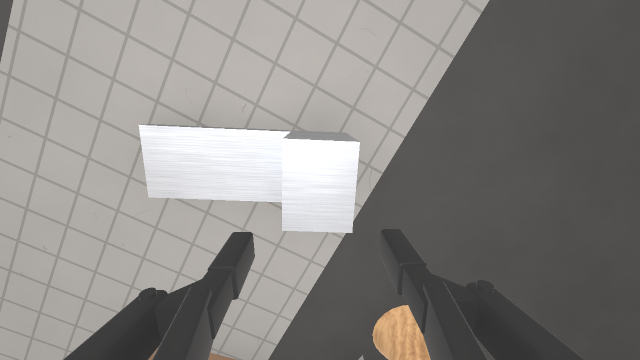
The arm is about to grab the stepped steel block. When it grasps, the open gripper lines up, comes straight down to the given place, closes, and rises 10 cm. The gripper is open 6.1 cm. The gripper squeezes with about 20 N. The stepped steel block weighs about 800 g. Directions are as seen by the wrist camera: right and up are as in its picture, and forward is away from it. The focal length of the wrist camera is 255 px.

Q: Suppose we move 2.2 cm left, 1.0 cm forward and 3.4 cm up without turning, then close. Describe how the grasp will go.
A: A finger hits the stepped steel block on the way in.
